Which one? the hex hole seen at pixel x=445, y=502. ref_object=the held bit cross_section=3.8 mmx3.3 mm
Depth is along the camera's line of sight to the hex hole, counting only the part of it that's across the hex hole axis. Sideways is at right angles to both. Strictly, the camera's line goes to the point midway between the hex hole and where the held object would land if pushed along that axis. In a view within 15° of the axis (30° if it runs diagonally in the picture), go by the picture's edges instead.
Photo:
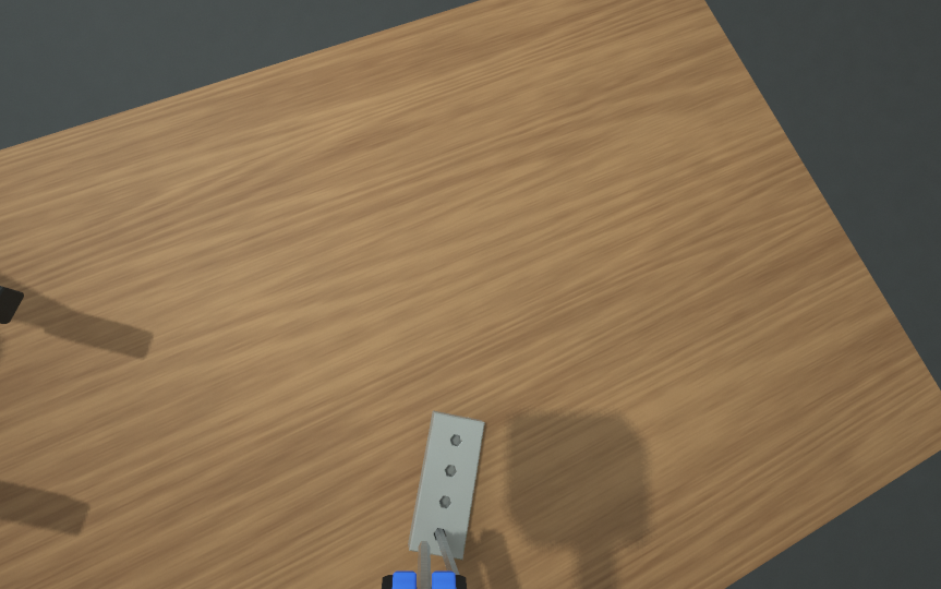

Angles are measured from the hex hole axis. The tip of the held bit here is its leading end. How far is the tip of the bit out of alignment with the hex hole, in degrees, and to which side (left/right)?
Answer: 3.6 degrees, right
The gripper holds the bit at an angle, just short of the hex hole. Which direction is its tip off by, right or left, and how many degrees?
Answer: Right, 3.6 degrees
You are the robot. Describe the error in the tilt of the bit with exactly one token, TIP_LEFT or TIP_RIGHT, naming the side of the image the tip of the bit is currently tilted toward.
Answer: TIP_RIGHT
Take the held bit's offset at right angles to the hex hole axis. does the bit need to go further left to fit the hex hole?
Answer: no
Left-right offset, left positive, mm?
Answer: 12 mm
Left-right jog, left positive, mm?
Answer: -12 mm
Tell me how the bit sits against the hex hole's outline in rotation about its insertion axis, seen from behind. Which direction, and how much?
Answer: Counterclockwise, 11.1 degrees
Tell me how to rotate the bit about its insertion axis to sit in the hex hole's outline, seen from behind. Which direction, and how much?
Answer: Clockwise, 11.1 degrees
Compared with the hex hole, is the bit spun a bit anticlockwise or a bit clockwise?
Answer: anticlockwise
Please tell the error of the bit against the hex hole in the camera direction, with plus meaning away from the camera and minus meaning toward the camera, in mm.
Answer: +1 mm
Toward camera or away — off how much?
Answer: 1 mm away from the camera.
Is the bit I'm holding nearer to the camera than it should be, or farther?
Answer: It's farther than it should be.
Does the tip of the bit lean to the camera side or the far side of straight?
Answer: It leans to the far side, by 7.3°.
